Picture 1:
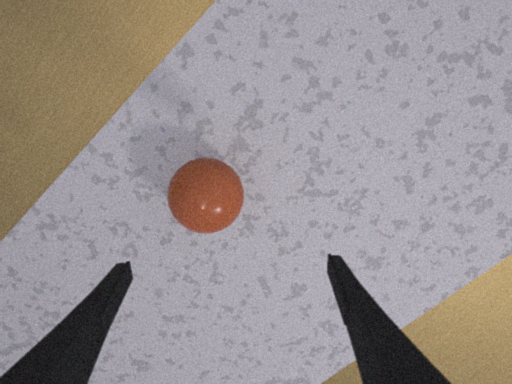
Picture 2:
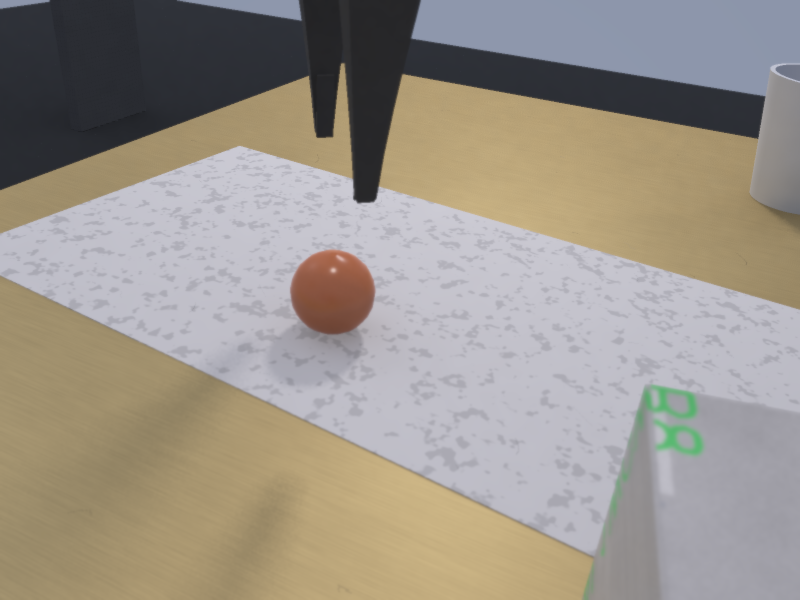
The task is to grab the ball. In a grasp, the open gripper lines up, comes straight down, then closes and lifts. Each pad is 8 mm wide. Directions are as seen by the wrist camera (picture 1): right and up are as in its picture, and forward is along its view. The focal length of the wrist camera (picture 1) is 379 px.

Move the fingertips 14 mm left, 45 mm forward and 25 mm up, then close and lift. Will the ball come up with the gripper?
Yes.
